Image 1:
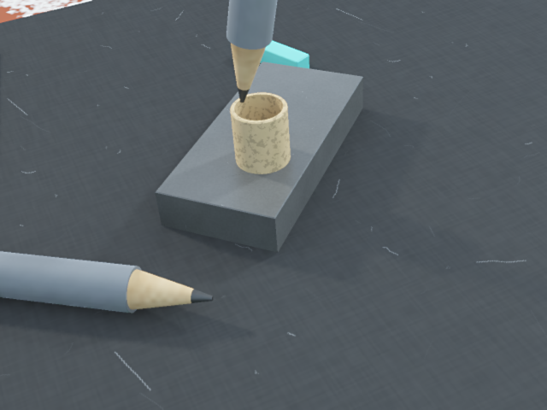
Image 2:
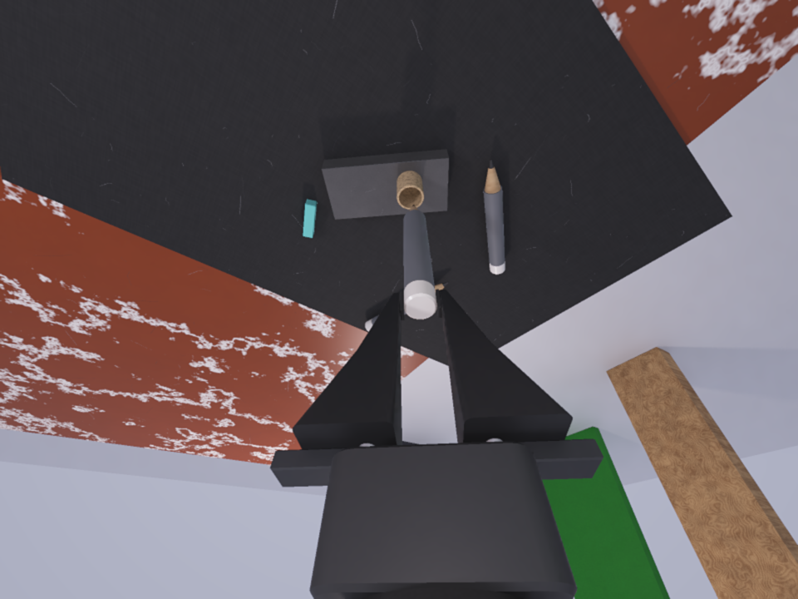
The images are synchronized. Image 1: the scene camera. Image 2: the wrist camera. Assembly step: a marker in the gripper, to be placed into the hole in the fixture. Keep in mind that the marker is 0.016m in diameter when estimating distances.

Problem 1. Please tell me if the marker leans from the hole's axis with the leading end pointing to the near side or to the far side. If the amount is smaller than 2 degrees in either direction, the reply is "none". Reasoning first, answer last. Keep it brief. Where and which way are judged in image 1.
If it were straight, the marker would be seen about 58° from end-on
It's seen about 54° from end-on
Its tail end leans 58 - 54 = 4° to the near side, so its leading end points to the far side
Answer: far side
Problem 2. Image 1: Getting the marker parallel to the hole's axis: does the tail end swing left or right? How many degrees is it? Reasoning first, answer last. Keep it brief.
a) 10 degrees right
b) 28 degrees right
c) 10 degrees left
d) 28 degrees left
Leading end at [242, 101]
30 mm back along its center line: [249, 30]
If it were straight, that would be at [234, 27]
The difference has a component of 14.9 px right
At about 2.89 px/mm, that's 14.9 / 2.89 = 5.2 mm
Its tail end leans asin(5.2 / 30) = 10° that way, so its leading end points left
Answer: c
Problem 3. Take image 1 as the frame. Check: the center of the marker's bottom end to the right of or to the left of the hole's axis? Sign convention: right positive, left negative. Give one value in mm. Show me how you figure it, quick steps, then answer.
Leading end at [242, 101], hole at [258, 107]
Gap along the axis ≈ 2.6 mm
Pushed straight in, it lands at [242, 107]
Its miss has a component of 16.0 px left
Scale that way ≈ 2.69 px/mm
Offset = 16.0 / 2.69 = 5.9 mm
Answer: -5.9
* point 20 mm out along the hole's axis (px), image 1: [254, 59]
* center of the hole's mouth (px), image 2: [410, 197]
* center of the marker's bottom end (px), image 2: [413, 205]
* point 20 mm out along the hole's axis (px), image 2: [411, 212]
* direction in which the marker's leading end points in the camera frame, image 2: [0.01, -0.59, 0.80]
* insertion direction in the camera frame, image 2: [-0.01, -0.73, 0.68]
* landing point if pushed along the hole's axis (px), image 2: [413, 203]
